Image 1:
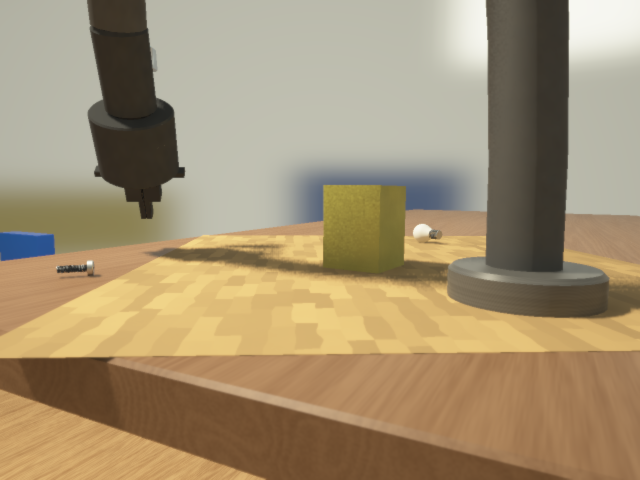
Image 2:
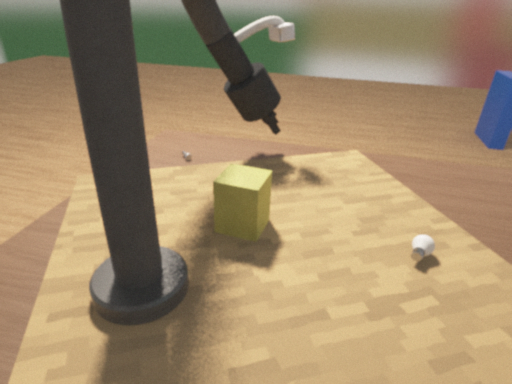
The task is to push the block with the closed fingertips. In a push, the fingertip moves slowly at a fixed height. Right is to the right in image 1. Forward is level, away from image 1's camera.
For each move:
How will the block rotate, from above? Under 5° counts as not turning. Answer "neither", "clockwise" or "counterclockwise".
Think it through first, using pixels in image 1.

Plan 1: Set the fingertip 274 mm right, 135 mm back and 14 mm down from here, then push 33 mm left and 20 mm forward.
Center of mass: (365, 226)
Path: (426, 245) to (382, 242)
The line of the push goes through the center of mass.
That leaves almost no lever to turn it.
Answer: neither
